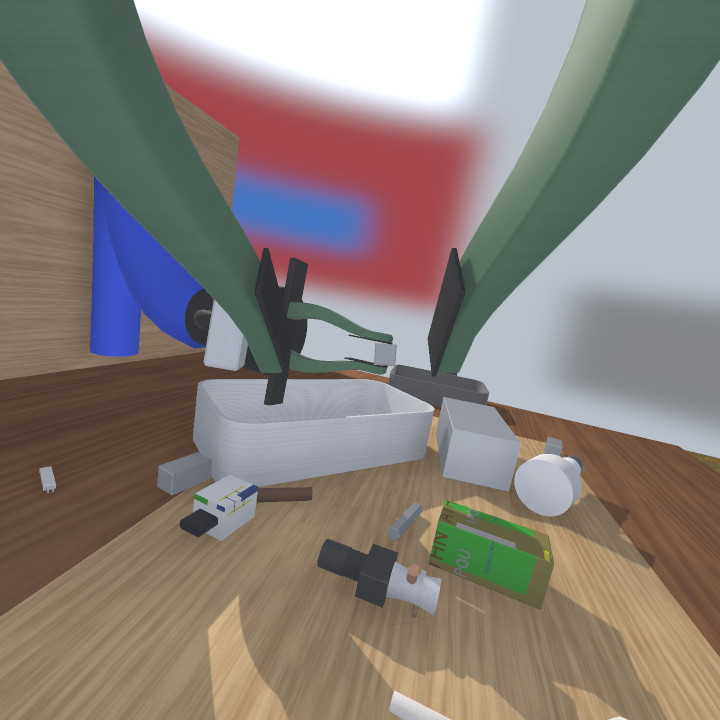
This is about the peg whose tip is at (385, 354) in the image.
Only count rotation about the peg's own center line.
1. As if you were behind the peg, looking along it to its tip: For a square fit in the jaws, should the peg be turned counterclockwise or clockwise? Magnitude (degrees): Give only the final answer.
counterclockwise, 7 deg
